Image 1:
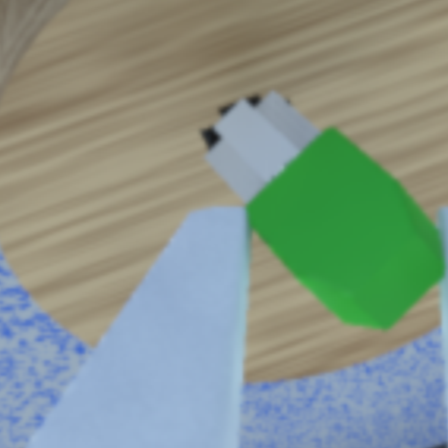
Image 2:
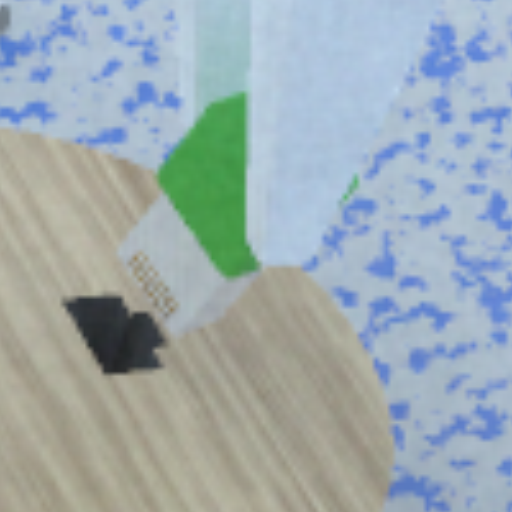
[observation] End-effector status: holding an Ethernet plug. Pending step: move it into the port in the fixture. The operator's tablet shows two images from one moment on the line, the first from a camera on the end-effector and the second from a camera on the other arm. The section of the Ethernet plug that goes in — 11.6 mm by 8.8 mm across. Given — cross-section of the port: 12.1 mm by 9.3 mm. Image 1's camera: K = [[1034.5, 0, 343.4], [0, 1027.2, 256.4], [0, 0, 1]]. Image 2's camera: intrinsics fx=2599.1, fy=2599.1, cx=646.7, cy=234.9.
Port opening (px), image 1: (252, 135)
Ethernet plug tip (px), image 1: (252, 139)
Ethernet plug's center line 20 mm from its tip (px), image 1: (331, 216)
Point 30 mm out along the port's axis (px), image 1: (297, 294)
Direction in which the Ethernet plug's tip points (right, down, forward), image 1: [-0.49, -0.50, 0.71]
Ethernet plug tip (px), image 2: (166, 286)
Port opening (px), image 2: (112, 333)
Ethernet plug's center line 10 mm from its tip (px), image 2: (206, 238)
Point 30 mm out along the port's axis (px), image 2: (188, 120)
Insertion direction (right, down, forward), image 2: [-0.37, 0.75, 0.54]
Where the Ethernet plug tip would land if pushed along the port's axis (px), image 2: (149, 332)
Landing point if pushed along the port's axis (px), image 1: (244, 108)
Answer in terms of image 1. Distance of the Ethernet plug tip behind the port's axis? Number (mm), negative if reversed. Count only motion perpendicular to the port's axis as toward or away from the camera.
-4.5
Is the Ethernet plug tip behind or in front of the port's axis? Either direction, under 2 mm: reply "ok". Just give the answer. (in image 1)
In front
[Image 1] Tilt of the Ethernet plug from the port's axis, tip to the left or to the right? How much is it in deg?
17 degrees left
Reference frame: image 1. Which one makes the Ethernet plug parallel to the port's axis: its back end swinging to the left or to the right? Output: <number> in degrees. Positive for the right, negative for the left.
-17
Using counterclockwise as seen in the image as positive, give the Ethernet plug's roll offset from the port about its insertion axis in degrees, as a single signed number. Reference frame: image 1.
17
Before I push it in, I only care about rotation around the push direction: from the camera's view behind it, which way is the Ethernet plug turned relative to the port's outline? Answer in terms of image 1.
Counterclockwise
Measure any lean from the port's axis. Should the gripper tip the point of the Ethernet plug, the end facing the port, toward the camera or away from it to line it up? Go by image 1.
Toward the camera
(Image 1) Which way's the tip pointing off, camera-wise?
Away from the camera.
